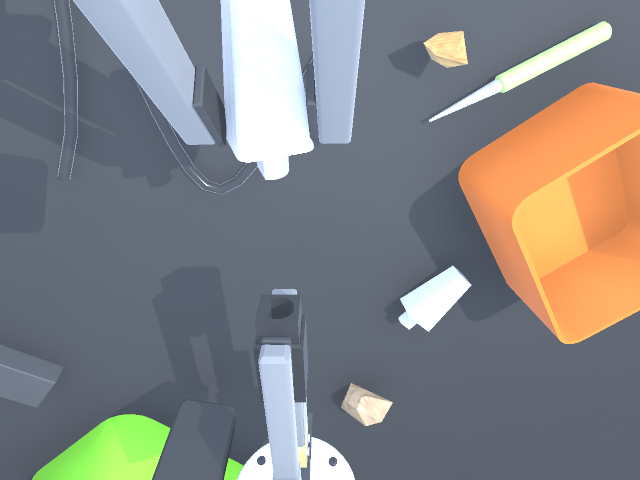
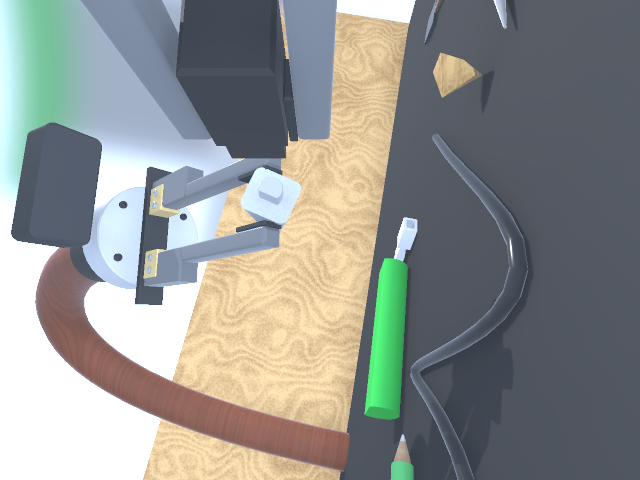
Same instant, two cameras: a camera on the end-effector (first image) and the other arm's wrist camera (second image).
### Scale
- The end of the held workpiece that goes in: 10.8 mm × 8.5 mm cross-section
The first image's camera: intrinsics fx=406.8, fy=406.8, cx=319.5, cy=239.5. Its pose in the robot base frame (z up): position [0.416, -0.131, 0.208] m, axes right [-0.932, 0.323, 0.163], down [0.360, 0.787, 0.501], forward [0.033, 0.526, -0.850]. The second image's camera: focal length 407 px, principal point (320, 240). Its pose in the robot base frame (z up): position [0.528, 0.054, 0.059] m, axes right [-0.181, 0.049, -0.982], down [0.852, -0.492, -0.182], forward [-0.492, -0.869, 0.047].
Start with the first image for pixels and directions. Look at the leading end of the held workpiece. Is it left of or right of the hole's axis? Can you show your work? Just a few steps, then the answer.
Leading end at (271, 172), hole at (278, 307)
Gap along the axis ≈ 55.8 mm
Pushed straight in, it lands at (283, 314)
Its miss has a component of 3.9 px right
Scale that way ≈ 2.69 px/mm
Offset = 3.9 / 2.69 = 1.4 mm
=> Right
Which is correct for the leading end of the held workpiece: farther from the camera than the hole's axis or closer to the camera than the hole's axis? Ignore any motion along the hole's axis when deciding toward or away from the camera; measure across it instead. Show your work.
The first image: leading end at (271, 172), hole at (278, 307)
The second image: leading end at (270, 188), hole at (259, 133)
Let g be the gap along the axis, d the offset away from the first image's camera, and s the offset to the right in the first image
s ≈ 1.4 mm
In the first image it looks 40.2 mm out along the axis: 0.76 g + 0.65 d = 40.2
In the second image it looks -2.7 mm across the axis (right is positive): 0.89 d + 0.46 s = -2.7
Solving: g = 56.1 mm, d = -3.8 mm
=> Closer
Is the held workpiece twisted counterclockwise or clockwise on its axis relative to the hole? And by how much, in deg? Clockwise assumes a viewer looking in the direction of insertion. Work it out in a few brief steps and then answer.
Across its leading end, its midline runs from (258, 174) to (284, 169)
Matched to the hole, that would run from (257, 172) to (284, 171)
So it's rolled about 23° counterclockwise
=> Counterclockwise, 23°
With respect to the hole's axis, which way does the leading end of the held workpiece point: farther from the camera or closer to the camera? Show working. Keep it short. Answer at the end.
If it were straight, the held workpiece would be seen about 69° from end-on
It's seen about 63° from end-on
Its tail end leans 69 - 63 = 6° closer to the camera, so its leading end points farther from the camera
=> Farther
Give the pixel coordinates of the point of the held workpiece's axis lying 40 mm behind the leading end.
(256, 21)
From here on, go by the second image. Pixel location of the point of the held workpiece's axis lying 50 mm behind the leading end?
(273, 217)
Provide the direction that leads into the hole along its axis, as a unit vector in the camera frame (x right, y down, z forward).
[0.00, -0.20, -0.98]
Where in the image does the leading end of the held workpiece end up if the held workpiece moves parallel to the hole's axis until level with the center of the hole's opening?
(248, 126)
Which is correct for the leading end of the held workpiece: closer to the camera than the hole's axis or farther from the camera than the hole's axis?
Farther
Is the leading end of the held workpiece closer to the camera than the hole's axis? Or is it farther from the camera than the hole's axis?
Farther
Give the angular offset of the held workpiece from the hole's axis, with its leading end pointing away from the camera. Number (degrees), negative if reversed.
-2
